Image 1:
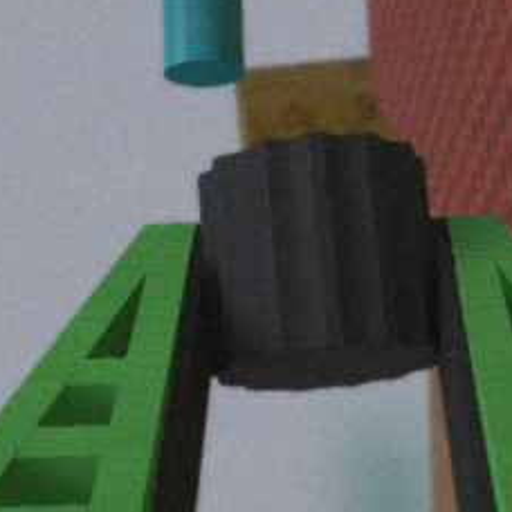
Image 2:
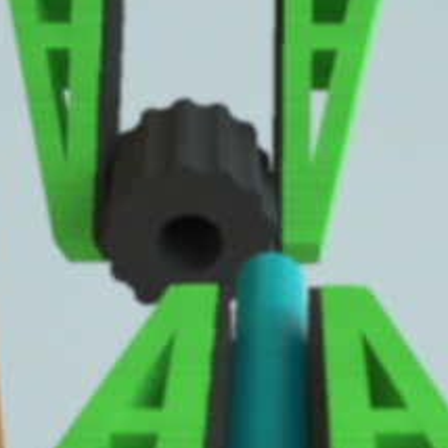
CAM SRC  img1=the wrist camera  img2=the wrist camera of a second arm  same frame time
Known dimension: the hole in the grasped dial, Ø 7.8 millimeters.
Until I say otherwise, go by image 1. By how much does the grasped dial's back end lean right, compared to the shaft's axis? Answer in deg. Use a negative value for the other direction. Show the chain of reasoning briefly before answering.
Leading end at (311, 173)
10 mm back along its center line: (321, 279)
If it were straight, that would be at (315, 281)
The difference has a component of 5.6 px right
At about 11.2 px/mm, that's 5.6 / 11.2 = 0.5 mm
Its back end leans asin(0.5 / 10) = 3° that way, so its leading end points left
Final answer: 3
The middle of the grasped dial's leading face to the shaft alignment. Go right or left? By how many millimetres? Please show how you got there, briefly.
Leading end at (311, 173), shaft at (204, 74)
Gap along the axis ≈ 9.8 mm
Pushed straight on, it lands at (307, 70)
Its miss has a component of 102.9 px right
Scale that way ≈ 10.88 px/mm
Offset = 102.9 / 10.88 = 9.5 mm
Final answer: 9.5 mm left
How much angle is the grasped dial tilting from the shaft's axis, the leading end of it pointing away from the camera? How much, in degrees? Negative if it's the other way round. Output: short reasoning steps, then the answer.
If it were straight, the grasped dial would be seen about 75° from end-on
It's seen about 71° from end-on
Its back end leans 75 - 71 = 4° closer to the camera, so its leading end points farther from the camera
Final answer: 4
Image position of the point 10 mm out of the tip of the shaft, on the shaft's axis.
(206, 179)
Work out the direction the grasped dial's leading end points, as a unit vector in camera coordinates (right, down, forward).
[-0.10, -0.96, 0.25]
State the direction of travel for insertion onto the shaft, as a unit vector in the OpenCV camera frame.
[-0.04, -0.98, 0.18]
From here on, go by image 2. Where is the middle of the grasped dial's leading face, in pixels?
(190, 243)
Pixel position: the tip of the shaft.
(270, 283)
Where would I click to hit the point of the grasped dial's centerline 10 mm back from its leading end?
(190, 202)
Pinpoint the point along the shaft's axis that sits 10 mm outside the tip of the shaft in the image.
(271, 242)
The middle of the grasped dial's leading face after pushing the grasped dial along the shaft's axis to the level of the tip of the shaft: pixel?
(184, 283)
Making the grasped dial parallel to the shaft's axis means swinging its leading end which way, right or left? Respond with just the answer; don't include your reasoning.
Left
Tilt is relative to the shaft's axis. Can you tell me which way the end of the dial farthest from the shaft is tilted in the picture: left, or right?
Left
